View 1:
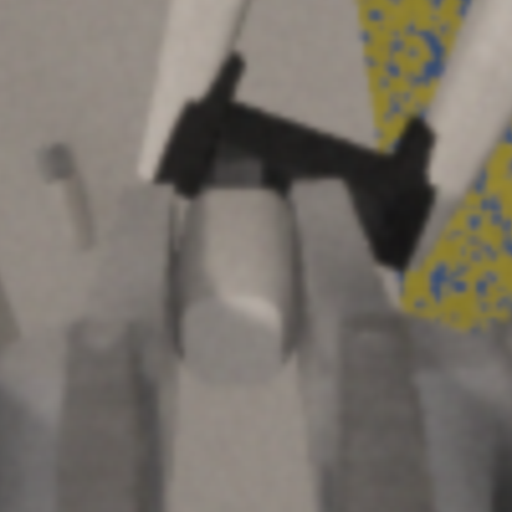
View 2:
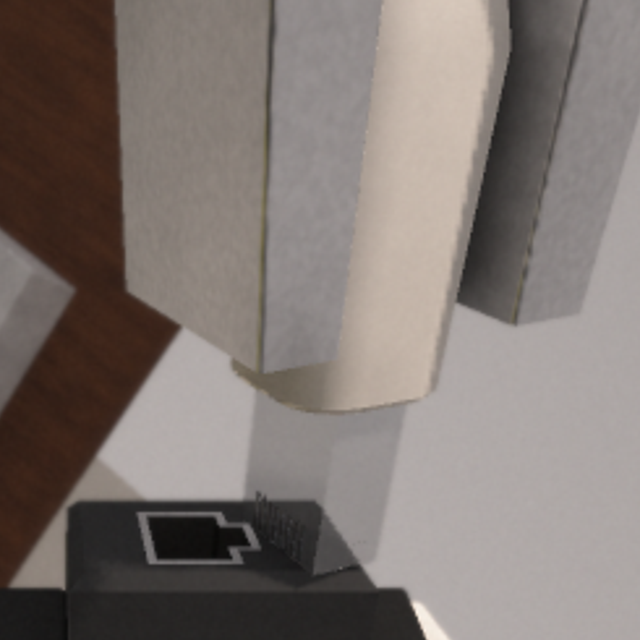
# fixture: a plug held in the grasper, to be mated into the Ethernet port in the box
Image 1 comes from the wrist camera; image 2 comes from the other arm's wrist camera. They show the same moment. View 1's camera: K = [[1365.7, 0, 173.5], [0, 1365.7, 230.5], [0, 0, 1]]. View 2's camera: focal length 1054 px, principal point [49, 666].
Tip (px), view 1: [241, 198]
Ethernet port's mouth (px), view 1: [300, 236]
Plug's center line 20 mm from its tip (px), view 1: [238, 253]
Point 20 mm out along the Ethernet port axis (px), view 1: [296, 310]
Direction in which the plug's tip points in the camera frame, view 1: [0.07, -0.39, 0.92]
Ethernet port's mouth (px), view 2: [187, 537]
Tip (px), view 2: [305, 541]
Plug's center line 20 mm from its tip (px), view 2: [340, 319]
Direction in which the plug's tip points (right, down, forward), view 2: [0.00, 0.82, 0.57]
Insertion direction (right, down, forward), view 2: [0.00, 0.88, 0.47]
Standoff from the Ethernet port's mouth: 1 mm
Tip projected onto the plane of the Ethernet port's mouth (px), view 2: [304, 550]
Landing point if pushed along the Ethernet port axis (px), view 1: [242, 195]

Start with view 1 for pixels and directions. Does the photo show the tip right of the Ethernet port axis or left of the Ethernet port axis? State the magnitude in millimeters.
9 mm left

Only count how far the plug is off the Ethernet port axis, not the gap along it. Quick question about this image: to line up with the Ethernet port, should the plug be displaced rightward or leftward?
It should be displaced rightward.

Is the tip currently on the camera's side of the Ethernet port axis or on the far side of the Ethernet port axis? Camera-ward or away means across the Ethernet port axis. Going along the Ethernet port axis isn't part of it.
Camera's side

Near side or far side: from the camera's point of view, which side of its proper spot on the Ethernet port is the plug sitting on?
Near side

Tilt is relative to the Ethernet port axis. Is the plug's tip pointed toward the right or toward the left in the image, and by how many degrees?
Toward the left, 2°

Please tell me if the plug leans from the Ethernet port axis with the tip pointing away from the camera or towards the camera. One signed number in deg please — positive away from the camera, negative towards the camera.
7

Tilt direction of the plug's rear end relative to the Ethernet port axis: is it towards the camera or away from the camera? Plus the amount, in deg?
7 degrees towards

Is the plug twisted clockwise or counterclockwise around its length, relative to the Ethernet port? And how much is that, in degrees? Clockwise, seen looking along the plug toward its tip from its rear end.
23 degrees counterclockwise

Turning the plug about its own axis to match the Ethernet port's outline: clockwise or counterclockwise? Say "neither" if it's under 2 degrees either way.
Clockwise

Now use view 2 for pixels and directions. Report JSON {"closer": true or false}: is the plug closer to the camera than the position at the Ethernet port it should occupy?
{"closer": true}

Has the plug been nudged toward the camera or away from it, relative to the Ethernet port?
Toward it
